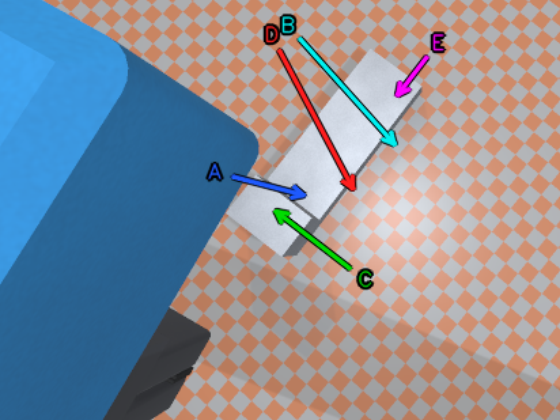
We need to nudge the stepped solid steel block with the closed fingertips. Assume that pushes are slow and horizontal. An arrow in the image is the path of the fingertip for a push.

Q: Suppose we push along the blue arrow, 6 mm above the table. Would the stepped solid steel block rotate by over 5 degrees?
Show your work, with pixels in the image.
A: The push goes from (233, 176) to (303, 195).
In the image, it goes mostly right.
The center of mass is at (318, 167).
The push's line passes below the center of mass.
Pushing right, below the center of mass, turns it counterclockwise.
Answer: Yes
